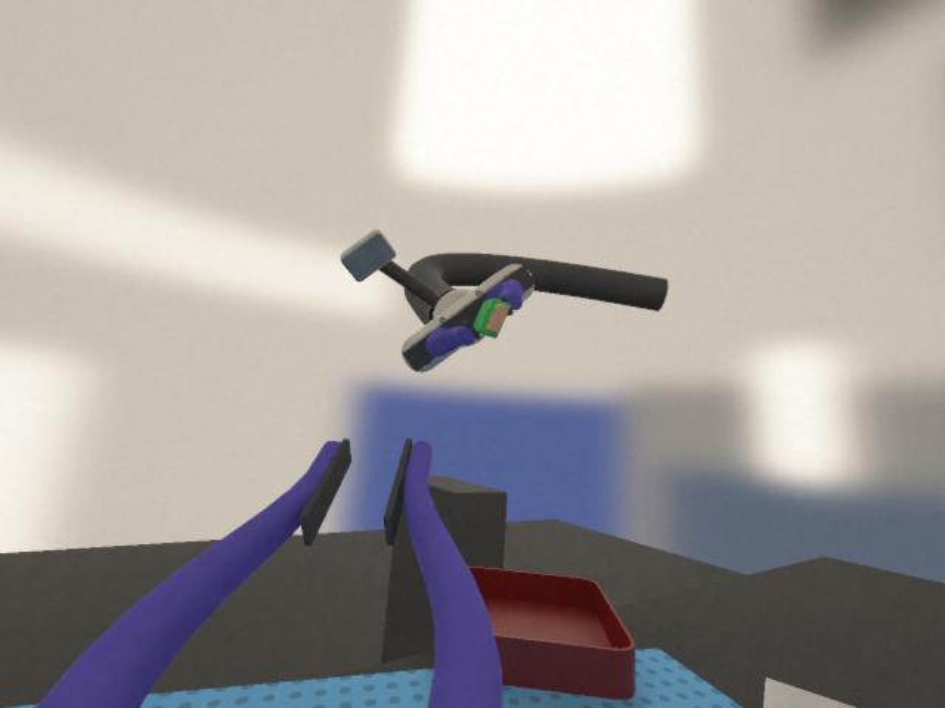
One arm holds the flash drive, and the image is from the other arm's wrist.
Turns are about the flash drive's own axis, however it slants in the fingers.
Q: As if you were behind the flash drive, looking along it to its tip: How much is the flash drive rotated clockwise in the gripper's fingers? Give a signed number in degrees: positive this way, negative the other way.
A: +30

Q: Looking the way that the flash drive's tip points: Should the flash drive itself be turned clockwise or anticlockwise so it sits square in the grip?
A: Anticlockwise

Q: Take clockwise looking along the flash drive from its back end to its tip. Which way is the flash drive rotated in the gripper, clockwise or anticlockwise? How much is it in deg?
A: 30 degrees clockwise

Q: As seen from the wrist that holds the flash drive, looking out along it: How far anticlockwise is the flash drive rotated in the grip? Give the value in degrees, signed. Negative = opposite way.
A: -30
